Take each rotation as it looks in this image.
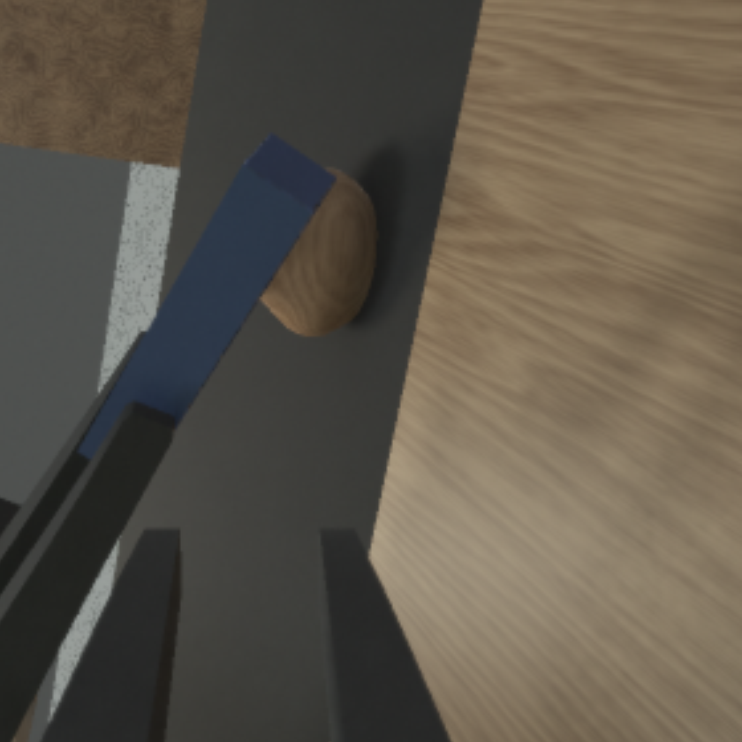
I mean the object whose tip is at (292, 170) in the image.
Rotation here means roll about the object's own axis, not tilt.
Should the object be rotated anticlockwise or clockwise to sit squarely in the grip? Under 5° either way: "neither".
Anticlockwise
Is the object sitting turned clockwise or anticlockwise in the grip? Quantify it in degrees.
Clockwise, 19°
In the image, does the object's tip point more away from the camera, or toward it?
Toward
